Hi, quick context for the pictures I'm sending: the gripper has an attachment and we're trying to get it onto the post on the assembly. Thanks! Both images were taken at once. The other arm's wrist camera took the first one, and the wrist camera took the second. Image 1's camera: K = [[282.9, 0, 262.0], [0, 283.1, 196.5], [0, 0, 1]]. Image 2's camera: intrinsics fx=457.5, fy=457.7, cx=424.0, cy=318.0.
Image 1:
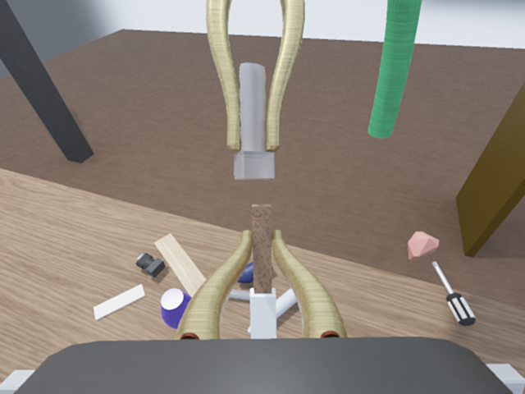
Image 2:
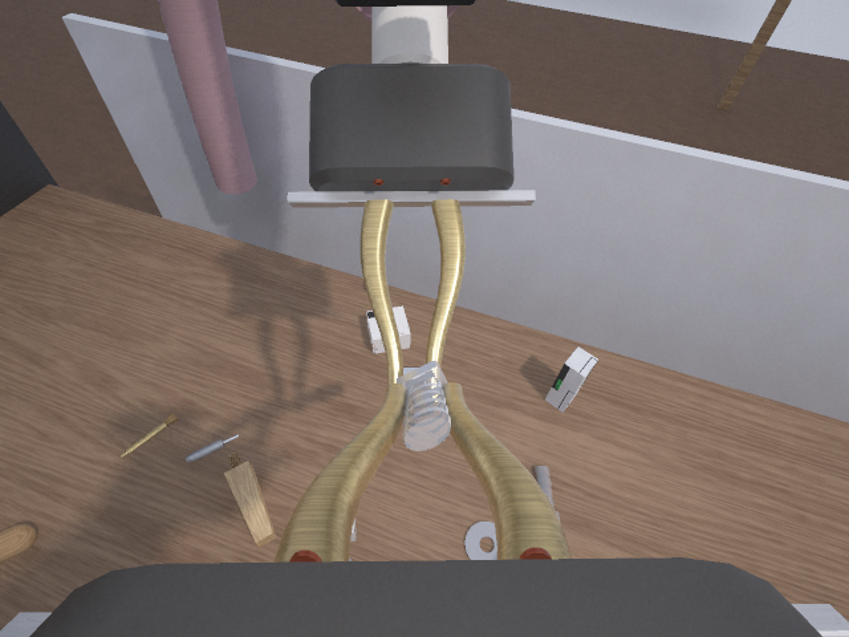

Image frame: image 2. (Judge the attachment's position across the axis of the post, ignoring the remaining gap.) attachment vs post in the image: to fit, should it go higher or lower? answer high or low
low
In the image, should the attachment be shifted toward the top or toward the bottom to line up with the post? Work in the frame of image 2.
Toward the bottom
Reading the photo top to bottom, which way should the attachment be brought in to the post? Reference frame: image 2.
Toward the bottom
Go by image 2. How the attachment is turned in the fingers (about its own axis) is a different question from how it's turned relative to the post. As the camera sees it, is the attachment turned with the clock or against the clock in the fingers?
against
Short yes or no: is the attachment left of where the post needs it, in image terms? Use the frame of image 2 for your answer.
No
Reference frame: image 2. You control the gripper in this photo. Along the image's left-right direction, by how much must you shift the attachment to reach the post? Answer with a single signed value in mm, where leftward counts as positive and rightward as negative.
+3.6 mm
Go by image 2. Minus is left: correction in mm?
-3.6 mm
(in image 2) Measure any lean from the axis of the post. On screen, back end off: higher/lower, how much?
Lower, 8°
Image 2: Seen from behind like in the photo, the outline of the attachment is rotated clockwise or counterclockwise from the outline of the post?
counterclockwise
